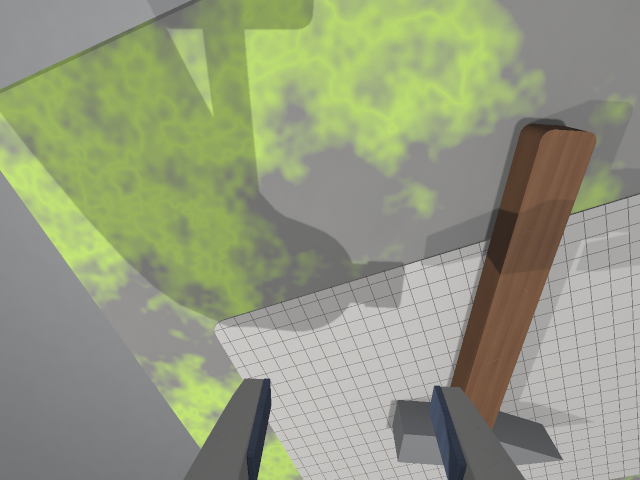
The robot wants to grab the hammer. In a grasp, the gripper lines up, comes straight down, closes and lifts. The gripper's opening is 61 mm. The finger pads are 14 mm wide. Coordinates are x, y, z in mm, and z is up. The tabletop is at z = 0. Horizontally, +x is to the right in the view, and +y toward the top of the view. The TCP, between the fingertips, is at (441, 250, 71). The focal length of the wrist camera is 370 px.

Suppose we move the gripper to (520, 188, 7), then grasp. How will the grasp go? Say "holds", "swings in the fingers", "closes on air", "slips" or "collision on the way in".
holds

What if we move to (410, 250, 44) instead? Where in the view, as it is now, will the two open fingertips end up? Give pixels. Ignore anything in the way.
(212, 342) and (347, 348)

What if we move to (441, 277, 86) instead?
(258, 365) and (453, 373)
